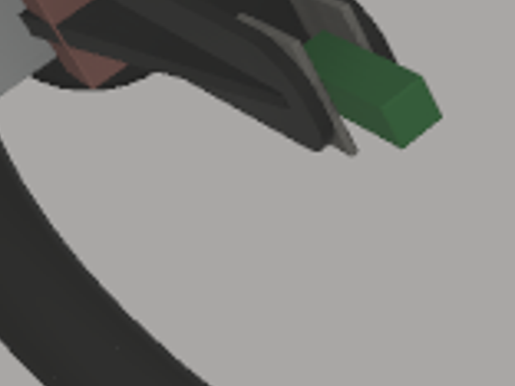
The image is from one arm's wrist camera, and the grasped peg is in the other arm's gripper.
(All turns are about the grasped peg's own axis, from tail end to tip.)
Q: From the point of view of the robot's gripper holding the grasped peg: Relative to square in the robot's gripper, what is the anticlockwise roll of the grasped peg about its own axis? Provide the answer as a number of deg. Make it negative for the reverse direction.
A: -1
